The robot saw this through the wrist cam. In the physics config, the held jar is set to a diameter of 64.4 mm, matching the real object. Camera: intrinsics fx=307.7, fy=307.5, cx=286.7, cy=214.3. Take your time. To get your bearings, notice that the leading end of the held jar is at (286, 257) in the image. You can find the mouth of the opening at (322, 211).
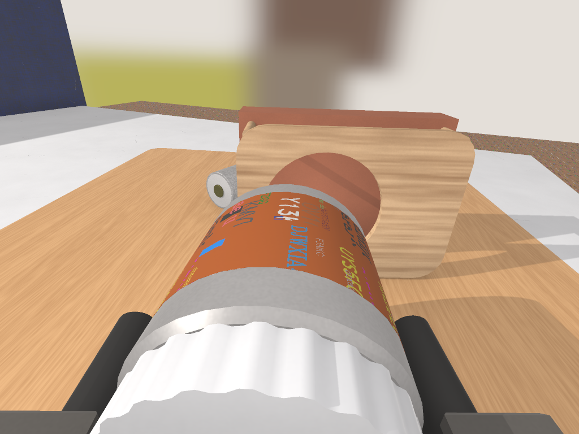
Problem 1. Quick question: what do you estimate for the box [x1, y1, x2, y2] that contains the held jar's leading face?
[214, 187, 362, 314]
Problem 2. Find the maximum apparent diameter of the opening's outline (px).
121
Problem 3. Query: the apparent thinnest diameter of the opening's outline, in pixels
107
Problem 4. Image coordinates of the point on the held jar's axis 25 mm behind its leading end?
(282, 297)
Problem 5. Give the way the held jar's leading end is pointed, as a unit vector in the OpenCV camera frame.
[0.07, -0.41, 0.91]
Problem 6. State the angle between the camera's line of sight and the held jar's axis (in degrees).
32.6
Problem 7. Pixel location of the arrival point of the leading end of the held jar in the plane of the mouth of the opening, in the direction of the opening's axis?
(285, 207)
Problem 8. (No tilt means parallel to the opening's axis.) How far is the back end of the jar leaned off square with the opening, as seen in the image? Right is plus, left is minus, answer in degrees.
-4.2°
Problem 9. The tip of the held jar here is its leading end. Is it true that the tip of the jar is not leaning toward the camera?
Yes
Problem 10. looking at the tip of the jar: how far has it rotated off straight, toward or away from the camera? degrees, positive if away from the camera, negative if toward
+3.3°
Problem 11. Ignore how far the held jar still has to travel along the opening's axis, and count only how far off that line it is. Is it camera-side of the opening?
Yes.
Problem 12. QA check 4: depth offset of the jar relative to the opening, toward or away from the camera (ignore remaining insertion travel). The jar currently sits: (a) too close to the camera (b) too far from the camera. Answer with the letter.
a
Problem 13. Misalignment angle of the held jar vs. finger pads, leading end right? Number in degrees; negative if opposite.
+4.7
